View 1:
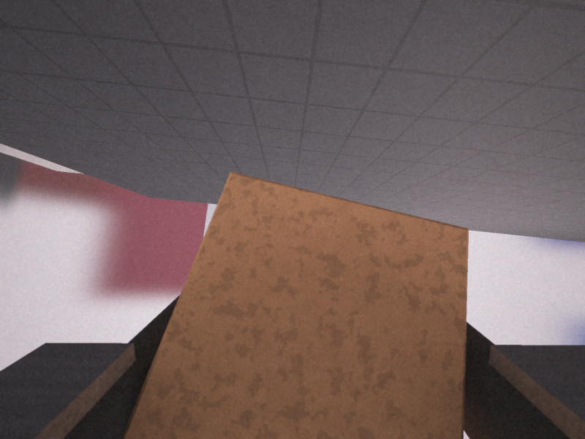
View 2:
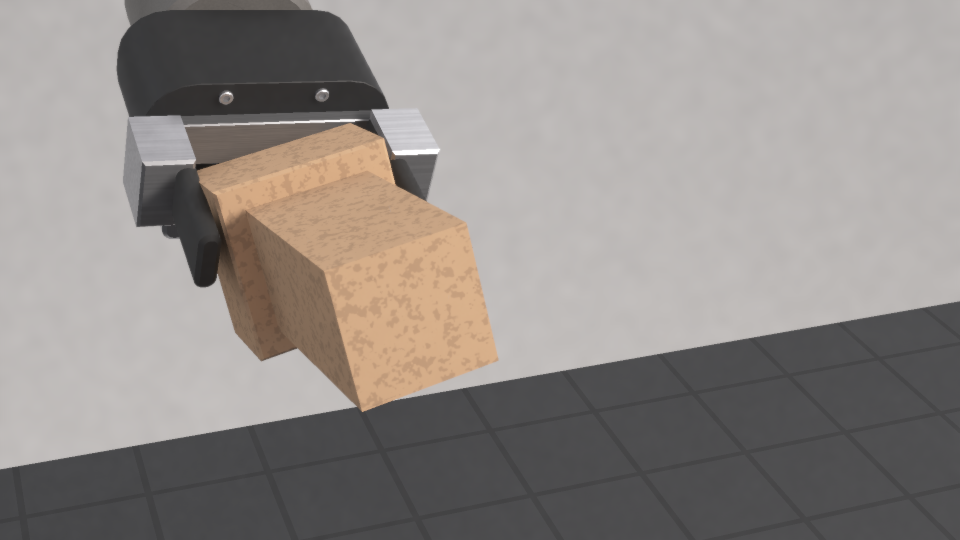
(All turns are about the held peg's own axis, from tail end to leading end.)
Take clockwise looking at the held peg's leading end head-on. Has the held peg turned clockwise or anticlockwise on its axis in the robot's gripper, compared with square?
anticlockwise

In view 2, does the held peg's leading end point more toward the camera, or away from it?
toward
